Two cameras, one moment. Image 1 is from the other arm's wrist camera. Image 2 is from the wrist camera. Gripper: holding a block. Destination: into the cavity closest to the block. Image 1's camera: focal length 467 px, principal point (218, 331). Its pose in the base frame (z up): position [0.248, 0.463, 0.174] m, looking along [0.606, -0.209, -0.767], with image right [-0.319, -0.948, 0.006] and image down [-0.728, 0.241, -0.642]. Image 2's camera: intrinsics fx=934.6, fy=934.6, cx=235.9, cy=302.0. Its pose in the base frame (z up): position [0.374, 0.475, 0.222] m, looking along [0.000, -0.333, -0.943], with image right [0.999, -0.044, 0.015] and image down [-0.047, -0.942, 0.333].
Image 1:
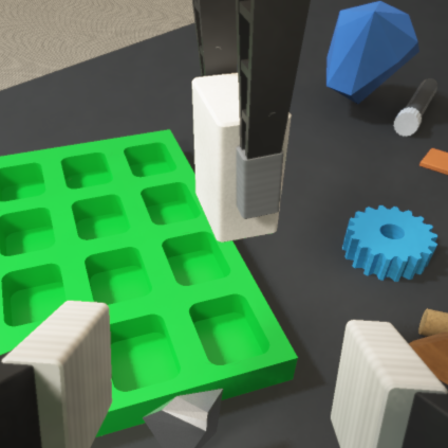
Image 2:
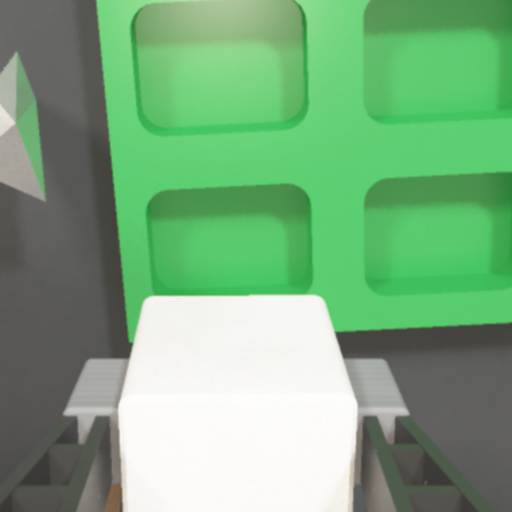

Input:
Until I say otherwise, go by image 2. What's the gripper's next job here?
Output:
Twist the block 3 deg counterclockwise, as seen from its tail end. Then guide it straight in.
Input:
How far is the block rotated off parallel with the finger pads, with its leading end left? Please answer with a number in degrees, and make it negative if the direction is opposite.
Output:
1
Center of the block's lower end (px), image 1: (234, 212)
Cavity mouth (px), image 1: (228, 327)
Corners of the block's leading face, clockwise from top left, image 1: (197, 193), (248, 184), (275, 232), (219, 242)
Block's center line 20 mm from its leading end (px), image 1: (236, 158)
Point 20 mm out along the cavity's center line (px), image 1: (229, 295)
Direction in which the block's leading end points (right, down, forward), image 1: [-0.01, 0.64, 0.77]
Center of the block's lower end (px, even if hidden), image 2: (234, 352)
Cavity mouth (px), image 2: (230, 246)
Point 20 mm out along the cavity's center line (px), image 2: (231, 273)
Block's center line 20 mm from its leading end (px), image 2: (235, 405)
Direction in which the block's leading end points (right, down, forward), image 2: [-0.02, -0.33, 0.94]
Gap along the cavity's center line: 60.7 mm
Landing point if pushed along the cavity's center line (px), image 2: (230, 251)
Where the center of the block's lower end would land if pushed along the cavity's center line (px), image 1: (230, 326)
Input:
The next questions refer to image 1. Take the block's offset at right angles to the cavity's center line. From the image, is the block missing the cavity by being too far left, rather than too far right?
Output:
No
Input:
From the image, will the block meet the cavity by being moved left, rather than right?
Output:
Yes
